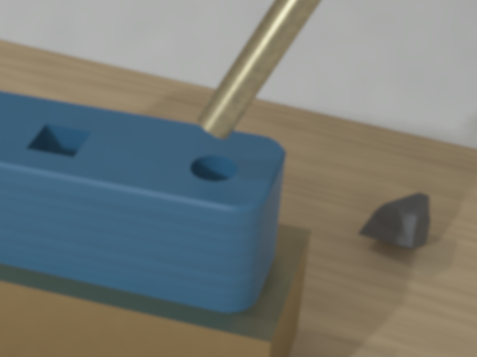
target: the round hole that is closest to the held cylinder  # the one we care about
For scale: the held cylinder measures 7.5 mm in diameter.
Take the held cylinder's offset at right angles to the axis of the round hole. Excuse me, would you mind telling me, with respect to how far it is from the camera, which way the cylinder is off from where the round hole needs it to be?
Too far from the camera

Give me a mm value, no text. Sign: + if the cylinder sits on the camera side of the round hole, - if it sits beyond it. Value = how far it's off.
-1

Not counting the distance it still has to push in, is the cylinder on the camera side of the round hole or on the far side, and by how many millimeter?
On the far side, 1 mm.

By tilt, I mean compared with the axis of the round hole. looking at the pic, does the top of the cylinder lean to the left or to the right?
right

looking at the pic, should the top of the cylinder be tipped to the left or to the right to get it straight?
left

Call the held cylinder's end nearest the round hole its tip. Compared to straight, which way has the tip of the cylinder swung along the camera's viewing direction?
Toward the camera

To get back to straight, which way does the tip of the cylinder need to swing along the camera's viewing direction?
Away from the camera

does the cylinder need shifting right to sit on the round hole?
yes
